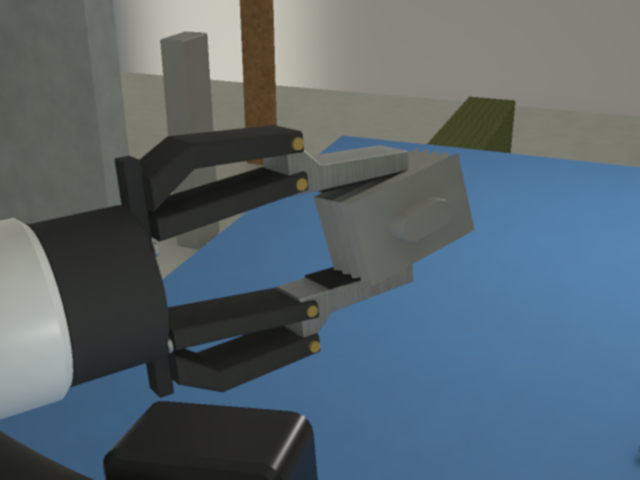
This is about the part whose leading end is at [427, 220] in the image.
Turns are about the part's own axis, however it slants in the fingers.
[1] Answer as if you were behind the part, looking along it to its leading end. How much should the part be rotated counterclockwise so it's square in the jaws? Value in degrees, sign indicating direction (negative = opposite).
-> 10.6

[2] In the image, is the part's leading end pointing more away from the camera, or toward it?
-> Toward

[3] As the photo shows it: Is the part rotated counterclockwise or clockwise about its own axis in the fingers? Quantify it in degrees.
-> Counterclockwise, 10.6 degrees
